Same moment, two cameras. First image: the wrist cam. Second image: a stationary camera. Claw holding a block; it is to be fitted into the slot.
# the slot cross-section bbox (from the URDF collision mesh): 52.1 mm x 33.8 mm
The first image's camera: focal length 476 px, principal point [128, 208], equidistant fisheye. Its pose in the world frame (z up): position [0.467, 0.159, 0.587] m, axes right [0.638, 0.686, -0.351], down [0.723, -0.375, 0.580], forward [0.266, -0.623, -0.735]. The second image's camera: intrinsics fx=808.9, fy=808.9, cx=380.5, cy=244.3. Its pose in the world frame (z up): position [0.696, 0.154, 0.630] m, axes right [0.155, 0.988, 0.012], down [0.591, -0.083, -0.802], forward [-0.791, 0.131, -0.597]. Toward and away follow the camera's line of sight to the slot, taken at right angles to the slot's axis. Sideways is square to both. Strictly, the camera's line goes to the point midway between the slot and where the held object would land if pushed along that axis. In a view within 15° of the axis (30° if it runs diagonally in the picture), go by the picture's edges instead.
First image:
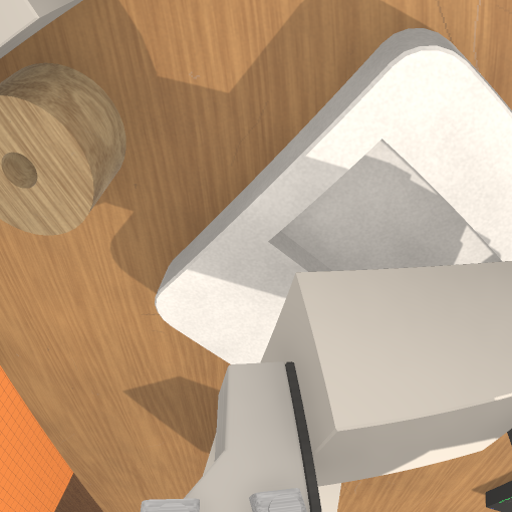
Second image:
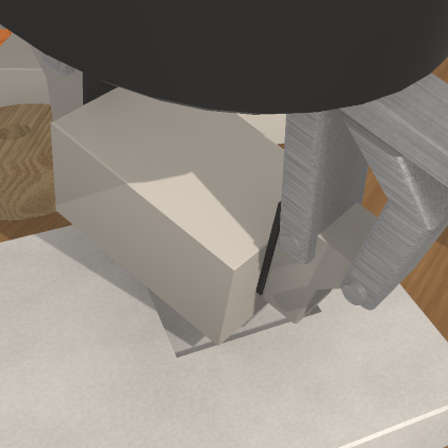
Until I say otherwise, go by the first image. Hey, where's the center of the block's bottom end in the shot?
[387, 317]

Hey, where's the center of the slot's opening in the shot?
[405, 265]

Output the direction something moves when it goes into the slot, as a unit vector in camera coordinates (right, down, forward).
[0.35, -0.58, 0.74]

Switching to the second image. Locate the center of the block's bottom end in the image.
[186, 239]

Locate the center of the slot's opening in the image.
[215, 268]

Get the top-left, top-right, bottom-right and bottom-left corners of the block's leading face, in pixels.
[56, 211], [159, 148], [310, 266], [218, 347]

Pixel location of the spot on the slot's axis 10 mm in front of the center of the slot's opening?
[211, 235]

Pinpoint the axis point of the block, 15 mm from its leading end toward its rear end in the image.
[191, 197]

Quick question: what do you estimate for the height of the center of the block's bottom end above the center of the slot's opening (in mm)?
11 mm

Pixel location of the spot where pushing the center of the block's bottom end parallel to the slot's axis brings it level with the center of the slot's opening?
[192, 276]

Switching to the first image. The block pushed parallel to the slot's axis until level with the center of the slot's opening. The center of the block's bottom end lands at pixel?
[385, 280]

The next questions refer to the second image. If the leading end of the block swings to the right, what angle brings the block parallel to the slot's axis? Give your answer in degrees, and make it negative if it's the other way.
10

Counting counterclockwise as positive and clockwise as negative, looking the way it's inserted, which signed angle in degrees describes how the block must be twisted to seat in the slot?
-29°

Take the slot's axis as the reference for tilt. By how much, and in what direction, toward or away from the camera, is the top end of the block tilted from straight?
17° toward the camera

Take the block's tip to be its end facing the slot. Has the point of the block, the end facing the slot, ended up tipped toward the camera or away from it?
Away from it

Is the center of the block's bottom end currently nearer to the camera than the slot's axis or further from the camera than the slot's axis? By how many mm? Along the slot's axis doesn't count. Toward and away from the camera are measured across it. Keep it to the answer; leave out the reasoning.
nearer, 2 mm

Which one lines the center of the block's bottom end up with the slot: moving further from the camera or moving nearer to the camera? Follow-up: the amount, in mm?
further, 2 mm

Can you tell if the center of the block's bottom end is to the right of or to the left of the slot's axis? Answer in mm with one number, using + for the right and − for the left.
-6

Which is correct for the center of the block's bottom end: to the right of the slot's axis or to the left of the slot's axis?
left

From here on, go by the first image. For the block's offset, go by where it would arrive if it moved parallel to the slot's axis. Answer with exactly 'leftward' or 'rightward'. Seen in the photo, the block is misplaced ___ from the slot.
leftward

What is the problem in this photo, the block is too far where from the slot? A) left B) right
A
